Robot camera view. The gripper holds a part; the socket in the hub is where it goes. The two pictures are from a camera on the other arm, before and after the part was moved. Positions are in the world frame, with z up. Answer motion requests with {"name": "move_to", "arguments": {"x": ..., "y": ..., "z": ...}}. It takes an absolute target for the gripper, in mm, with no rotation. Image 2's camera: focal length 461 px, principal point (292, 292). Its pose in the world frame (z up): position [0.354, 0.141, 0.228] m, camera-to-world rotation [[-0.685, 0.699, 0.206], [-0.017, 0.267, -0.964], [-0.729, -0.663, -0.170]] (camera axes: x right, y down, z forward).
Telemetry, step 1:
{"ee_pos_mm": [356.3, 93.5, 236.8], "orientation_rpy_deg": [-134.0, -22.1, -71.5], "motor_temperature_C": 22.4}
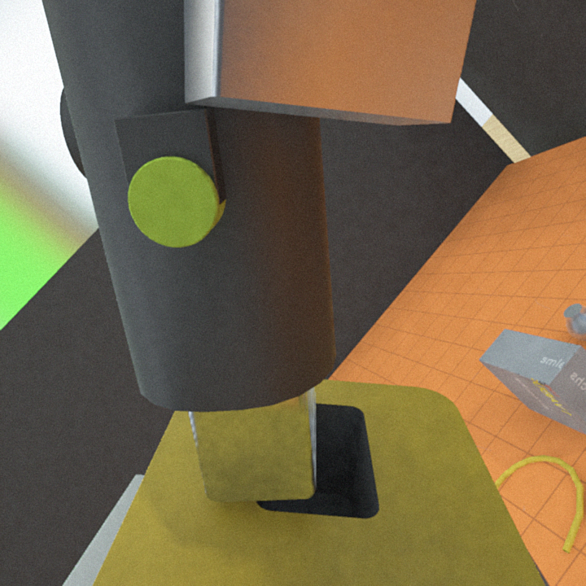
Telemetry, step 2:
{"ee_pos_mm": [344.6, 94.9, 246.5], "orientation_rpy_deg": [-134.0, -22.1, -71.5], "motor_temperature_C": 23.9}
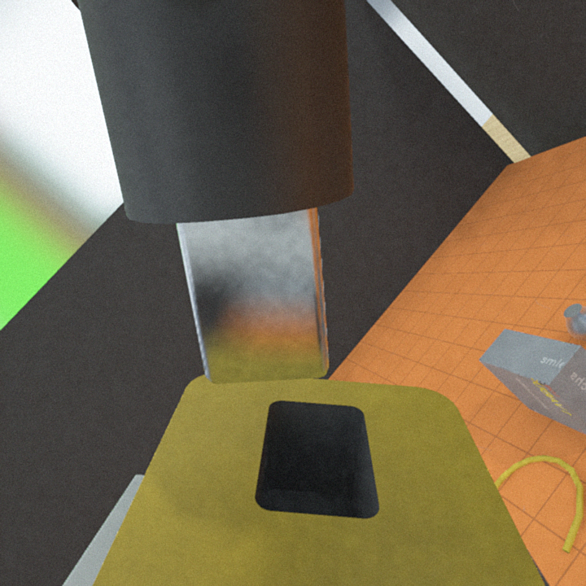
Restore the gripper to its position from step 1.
{"name": "move_to", "arguments": {"x": 356.3, "y": 93.5, "z": 236.8}}
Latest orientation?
[-134.0, -22.1, -71.5]
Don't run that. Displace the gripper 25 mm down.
{"name": "move_to", "arguments": {"x": 344.6, "y": 94.9, "z": 221.5}}
